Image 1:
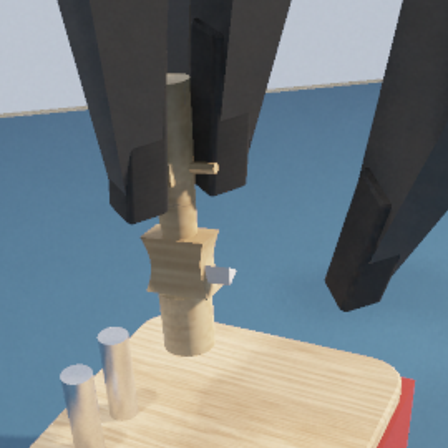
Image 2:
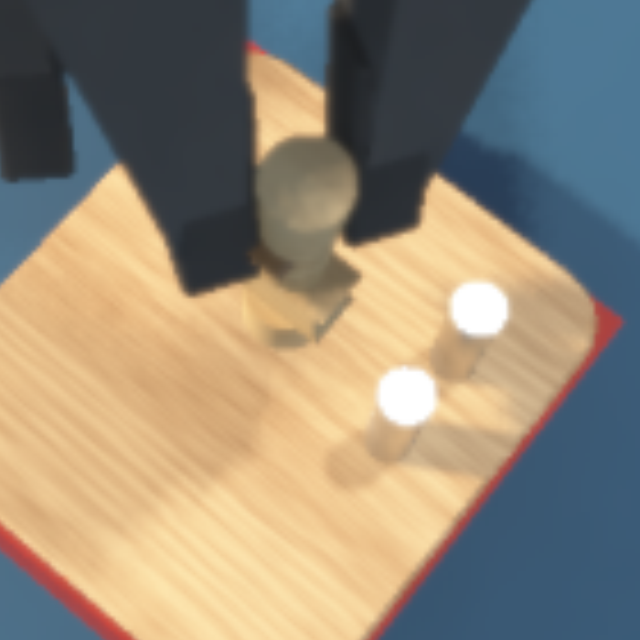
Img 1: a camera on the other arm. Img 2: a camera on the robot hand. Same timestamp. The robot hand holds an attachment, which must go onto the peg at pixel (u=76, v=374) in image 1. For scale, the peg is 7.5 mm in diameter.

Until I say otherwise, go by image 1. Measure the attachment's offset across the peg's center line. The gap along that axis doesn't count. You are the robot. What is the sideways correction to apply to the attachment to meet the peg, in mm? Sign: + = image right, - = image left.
-26.4 mm

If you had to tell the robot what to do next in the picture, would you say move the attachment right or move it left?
I'd say move it left.

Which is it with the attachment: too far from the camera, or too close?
Too far from the camera, 3.1 mm.

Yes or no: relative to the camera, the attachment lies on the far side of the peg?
Yes

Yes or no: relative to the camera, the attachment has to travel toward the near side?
Yes

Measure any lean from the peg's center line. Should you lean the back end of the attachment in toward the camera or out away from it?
toward

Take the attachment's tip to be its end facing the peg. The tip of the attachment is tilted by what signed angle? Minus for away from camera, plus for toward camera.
+7°
